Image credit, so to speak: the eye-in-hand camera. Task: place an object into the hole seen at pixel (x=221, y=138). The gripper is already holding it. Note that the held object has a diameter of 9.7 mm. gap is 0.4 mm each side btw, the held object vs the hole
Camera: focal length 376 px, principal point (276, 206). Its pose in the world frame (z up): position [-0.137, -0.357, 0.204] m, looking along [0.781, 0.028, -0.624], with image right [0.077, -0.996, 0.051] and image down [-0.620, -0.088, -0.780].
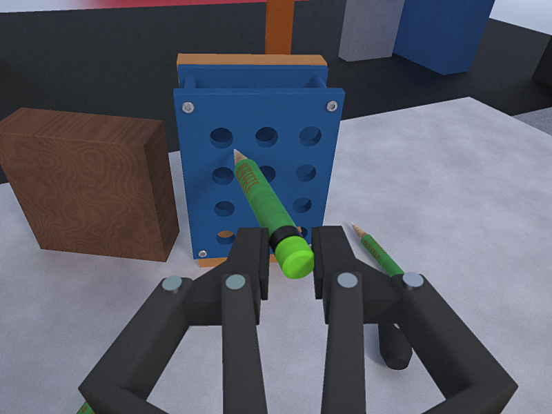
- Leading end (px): (234, 149)
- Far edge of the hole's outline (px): (222, 148)
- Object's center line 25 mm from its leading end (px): (247, 172)
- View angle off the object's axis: 24°
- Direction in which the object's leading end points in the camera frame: [-0.30, -0.49, 0.82]
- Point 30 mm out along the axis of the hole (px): (223, 176)
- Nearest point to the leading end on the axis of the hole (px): (221, 140)
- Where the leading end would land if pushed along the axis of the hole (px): (234, 148)
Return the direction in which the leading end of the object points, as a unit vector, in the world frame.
[0.92, 0.36, -0.15]
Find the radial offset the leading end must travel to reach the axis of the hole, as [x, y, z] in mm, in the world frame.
[-1.2, 5.6, 5.1]
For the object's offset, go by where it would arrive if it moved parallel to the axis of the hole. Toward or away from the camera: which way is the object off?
Away from the camera
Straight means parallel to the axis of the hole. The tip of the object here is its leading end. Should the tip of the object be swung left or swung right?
It should be swung right.
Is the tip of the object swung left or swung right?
It's swung left.
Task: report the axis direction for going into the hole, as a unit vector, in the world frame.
[0.98, 0.21, 0.00]
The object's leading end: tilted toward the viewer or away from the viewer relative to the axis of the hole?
Away
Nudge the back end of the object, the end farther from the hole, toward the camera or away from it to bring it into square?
Away from it
